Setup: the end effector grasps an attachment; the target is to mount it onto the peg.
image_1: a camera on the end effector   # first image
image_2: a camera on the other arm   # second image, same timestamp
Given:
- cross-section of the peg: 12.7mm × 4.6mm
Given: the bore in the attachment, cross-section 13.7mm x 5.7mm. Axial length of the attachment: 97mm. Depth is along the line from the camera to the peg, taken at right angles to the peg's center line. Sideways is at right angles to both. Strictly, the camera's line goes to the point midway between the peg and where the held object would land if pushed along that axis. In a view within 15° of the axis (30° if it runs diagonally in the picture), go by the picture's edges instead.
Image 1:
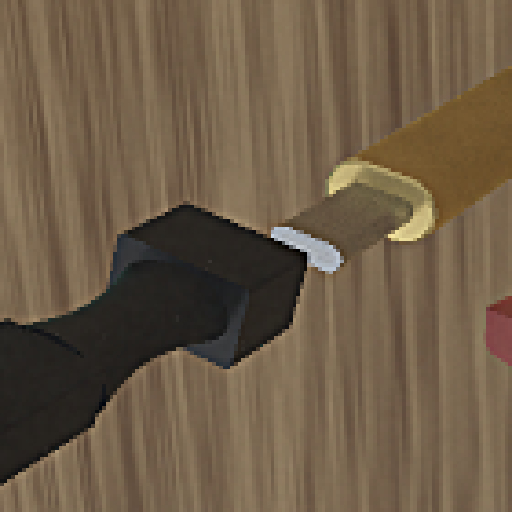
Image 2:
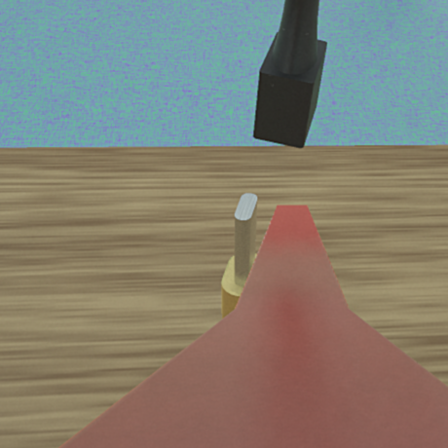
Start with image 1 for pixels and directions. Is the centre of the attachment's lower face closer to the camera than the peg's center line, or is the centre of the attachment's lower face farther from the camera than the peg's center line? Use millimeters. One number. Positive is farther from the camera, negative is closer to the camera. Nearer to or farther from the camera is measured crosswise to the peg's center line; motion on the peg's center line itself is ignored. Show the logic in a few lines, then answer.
Image 1: leading end at (236, 264), peg at (305, 248)
Image 2: leading end at (285, 121), peg at (246, 206)
Let g be the gap along the axis, d the offset away from image 1's camera, and s the offset downward in image 1
s ≈ -3.4 mm
In image 1 it looks 9.1 mm out along the axis: 0.58 g + 0.81 d + 0.01 s = 9.1
In image 2 it looks 20.7 mm out along the axis: 0.8 g + 0.47 d - 0.37 s = 20.7
Solving: g = 30.5 mm, d = -10.6 mm
Answer: -10.6
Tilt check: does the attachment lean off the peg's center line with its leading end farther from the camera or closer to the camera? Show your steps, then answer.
Leading end at (236, 264)
50 mm back along its center line: (27, 384)
If it were straight, that would be at (10, 401)
The difference has a component of 22.1 px closer to the camera
At about 5.69 px/mm, that's 22.1 / 5.69 = 3.9 mm
Its tail end leans asin(3.9 / 50) = 4° that way, so its leading end points farther from the camera
Answer: farther
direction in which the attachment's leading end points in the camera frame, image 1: [0.65, -0.29, 0.70]
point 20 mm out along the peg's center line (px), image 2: (247, 143)
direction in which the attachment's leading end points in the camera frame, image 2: [-0.12, 0.68, 0.72]
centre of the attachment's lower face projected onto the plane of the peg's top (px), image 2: (279, 220)
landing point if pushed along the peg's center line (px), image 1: (341, 200)
